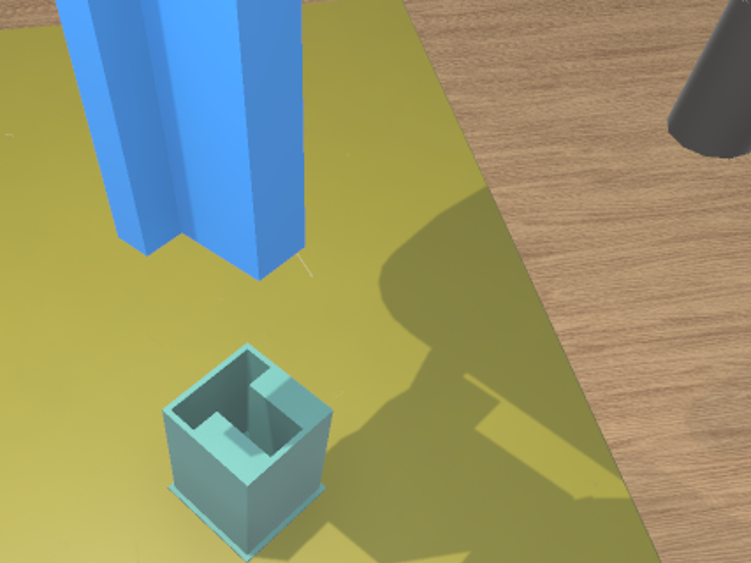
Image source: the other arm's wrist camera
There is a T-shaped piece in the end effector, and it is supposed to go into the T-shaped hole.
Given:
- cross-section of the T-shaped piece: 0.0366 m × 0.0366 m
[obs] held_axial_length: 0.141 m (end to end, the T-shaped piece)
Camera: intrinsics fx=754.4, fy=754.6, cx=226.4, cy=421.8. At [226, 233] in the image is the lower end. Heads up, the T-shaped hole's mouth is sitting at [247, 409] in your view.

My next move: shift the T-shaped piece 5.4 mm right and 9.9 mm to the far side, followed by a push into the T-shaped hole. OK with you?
No. Tilt the T-shaped piece's tail end 4 degrees right and 4 degrees to the near side, pivoting on its lower end. Then make that move, and slide it straight in.
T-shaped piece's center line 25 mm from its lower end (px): [215, 139]
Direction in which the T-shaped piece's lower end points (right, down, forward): [0.10, 0.60, 0.80]
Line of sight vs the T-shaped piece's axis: 51 degrees
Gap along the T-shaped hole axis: 90.8 mm
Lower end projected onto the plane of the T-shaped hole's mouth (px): [231, 434]
